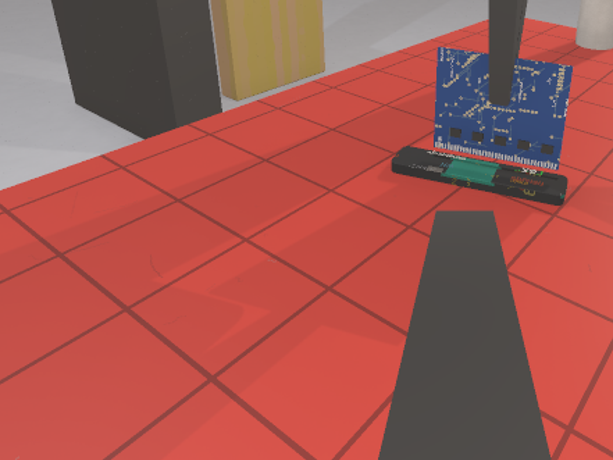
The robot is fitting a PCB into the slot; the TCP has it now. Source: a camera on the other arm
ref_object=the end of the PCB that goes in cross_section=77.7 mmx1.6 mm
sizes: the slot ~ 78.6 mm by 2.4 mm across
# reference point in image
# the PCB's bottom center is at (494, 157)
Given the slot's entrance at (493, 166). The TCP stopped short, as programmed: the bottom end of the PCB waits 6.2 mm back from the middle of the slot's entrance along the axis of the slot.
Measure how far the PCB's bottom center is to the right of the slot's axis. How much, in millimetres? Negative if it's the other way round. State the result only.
0.0
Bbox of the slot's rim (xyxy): [433, 154, 556, 179]
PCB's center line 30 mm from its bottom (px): (498, 112)
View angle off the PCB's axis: 61.7°
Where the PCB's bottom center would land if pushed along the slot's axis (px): (493, 166)
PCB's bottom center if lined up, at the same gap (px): (494, 157)
